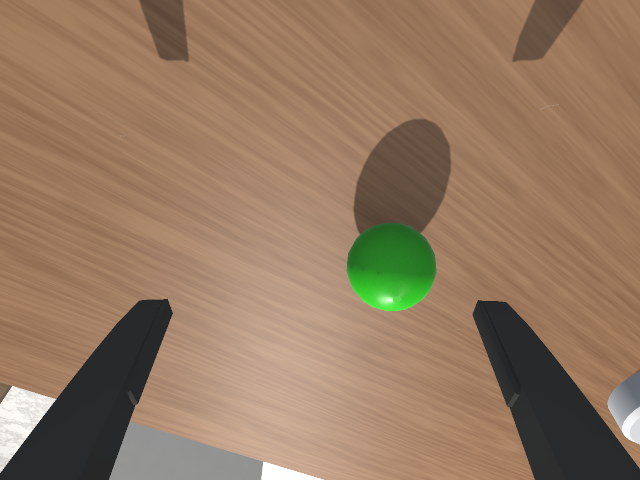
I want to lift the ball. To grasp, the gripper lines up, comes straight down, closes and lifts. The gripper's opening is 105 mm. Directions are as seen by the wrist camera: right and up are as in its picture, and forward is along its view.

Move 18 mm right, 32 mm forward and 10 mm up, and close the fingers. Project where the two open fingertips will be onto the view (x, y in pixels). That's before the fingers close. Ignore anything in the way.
(241, 270) and (486, 271)

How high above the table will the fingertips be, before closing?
19 mm

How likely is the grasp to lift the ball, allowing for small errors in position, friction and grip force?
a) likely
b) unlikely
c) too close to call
a
